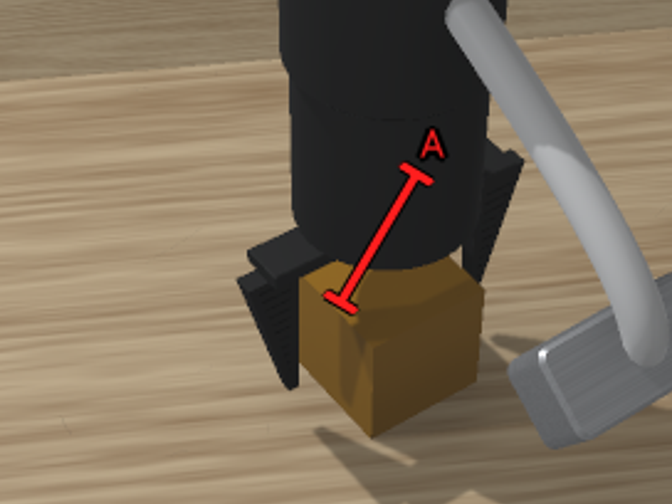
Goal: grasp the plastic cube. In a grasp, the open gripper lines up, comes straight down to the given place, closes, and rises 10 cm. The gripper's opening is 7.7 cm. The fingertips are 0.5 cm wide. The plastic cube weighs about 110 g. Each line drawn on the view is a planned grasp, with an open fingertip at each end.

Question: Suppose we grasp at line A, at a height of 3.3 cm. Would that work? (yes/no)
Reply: no
